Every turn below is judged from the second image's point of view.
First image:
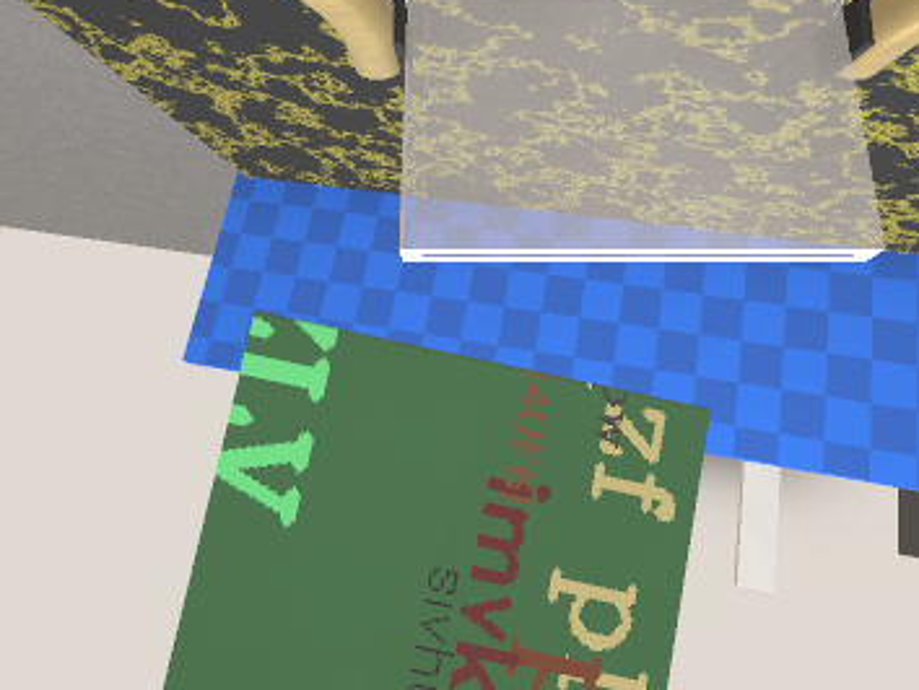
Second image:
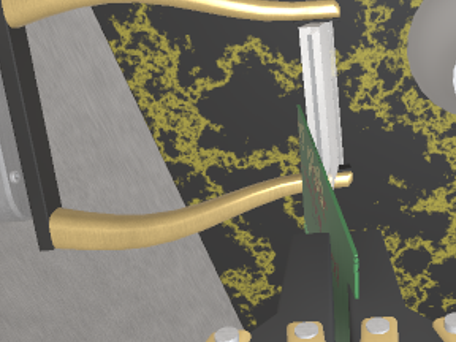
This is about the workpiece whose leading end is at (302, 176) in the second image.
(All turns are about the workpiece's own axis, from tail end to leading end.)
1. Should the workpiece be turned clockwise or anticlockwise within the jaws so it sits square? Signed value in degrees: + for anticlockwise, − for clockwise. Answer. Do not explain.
+1
